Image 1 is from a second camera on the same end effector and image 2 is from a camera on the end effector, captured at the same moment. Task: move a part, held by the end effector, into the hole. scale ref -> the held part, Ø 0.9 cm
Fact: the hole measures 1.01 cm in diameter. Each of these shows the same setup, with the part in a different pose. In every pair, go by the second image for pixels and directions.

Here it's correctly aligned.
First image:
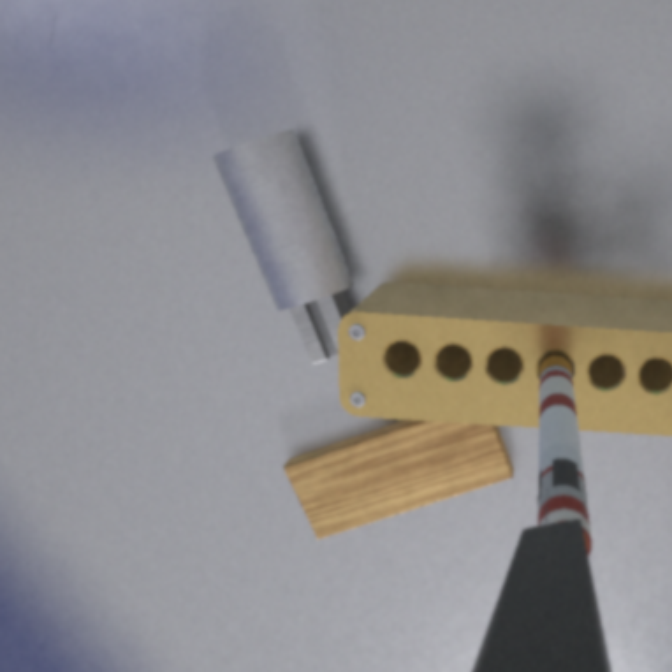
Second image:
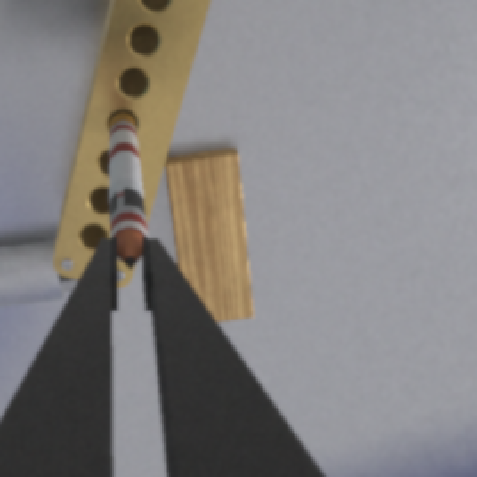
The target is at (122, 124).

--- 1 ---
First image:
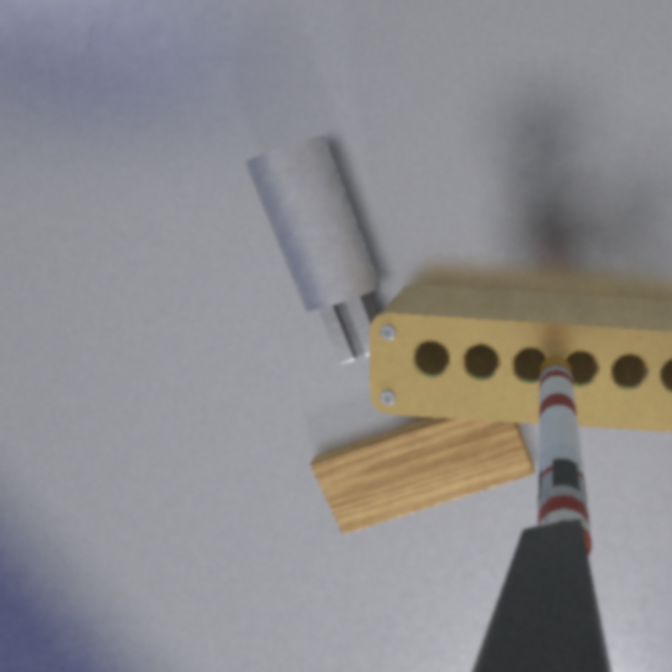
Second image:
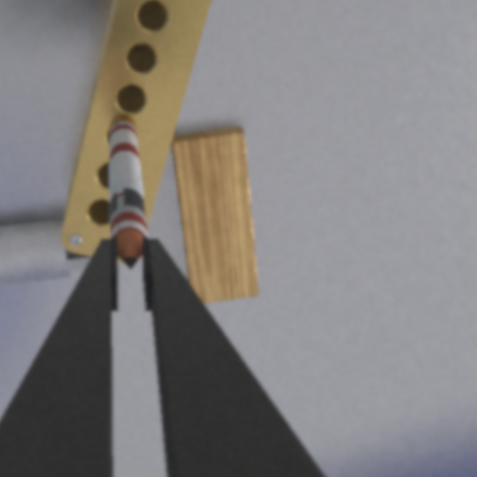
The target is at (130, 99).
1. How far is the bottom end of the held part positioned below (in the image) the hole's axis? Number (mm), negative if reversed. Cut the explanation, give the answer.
6.9

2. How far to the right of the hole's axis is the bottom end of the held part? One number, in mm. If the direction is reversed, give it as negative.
-3.0

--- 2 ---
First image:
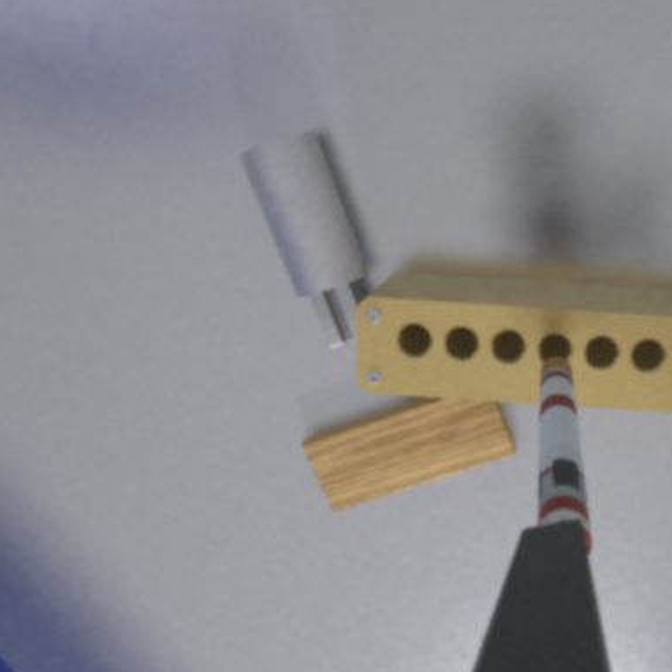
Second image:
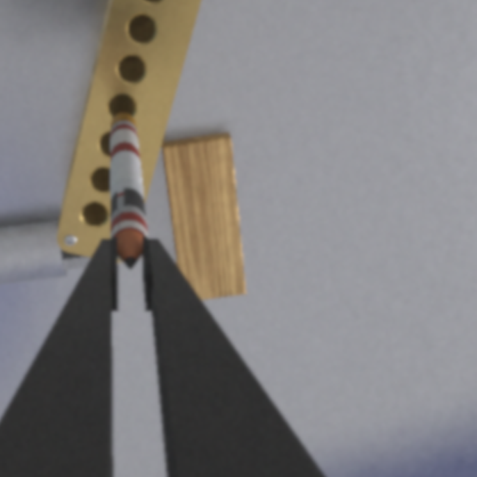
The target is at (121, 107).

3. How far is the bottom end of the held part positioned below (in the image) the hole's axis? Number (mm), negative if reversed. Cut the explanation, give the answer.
0.0

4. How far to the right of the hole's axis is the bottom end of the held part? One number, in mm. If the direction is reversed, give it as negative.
0.1

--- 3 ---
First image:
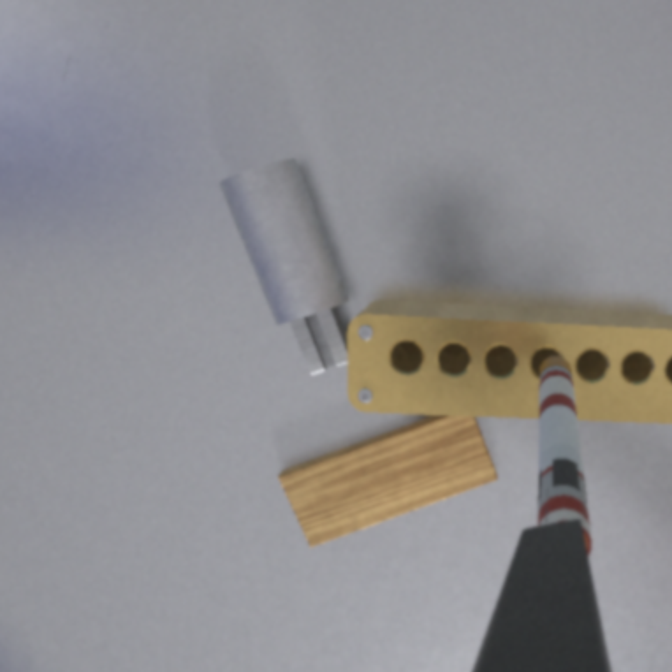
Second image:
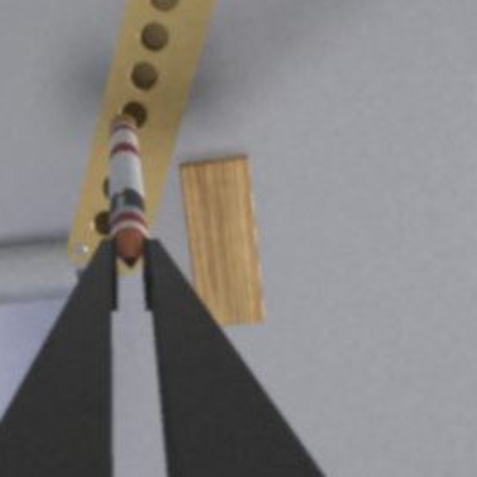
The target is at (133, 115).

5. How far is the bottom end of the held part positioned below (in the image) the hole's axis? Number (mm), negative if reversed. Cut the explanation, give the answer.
0.1

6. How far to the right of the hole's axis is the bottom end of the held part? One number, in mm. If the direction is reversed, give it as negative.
-2.5

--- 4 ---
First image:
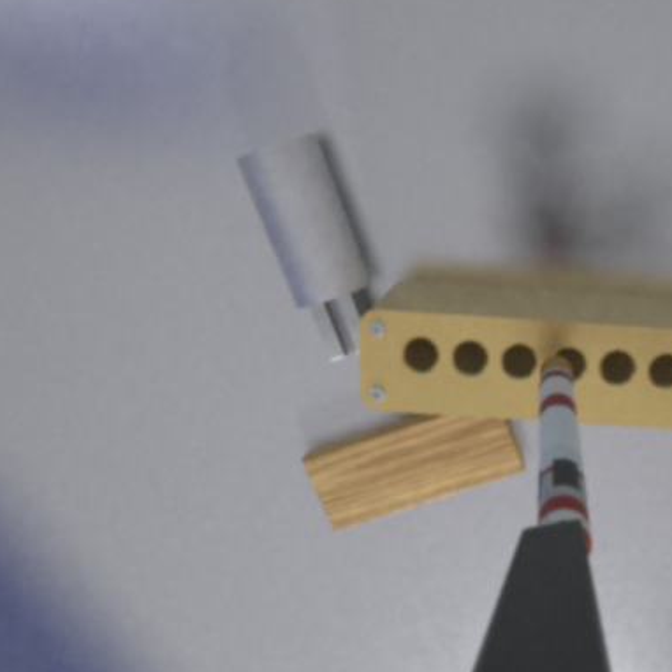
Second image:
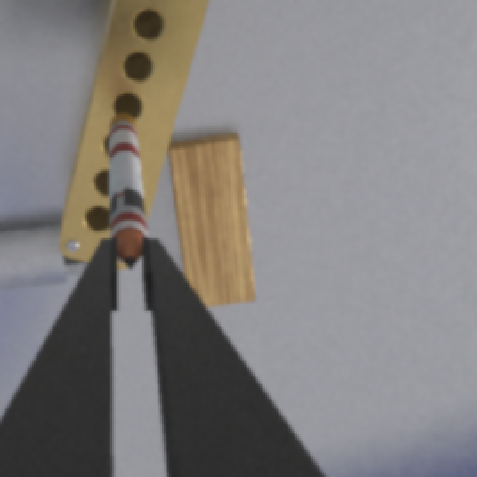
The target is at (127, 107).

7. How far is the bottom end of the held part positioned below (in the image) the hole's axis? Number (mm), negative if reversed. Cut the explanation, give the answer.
3.7

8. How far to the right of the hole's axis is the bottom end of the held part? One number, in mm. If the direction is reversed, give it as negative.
-1.7
